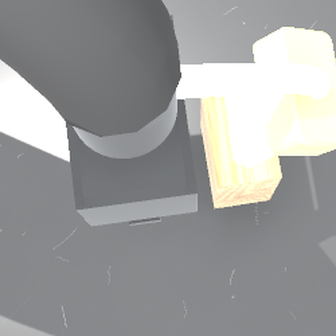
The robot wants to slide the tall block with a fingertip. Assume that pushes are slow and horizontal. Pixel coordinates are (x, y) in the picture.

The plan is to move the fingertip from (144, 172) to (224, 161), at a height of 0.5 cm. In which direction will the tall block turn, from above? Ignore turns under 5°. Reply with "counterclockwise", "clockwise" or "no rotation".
no rotation
